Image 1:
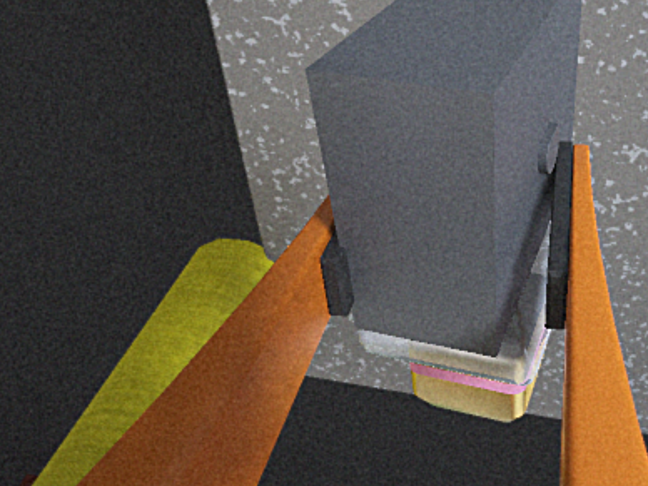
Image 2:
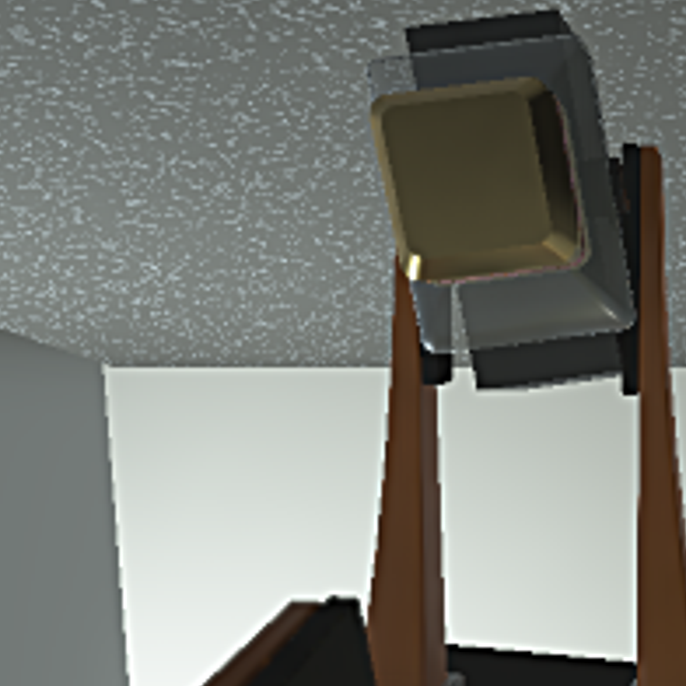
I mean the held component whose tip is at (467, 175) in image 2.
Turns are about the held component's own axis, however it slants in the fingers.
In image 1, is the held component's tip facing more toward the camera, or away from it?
away

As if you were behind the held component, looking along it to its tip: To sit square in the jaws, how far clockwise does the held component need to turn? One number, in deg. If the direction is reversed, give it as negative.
-10.6
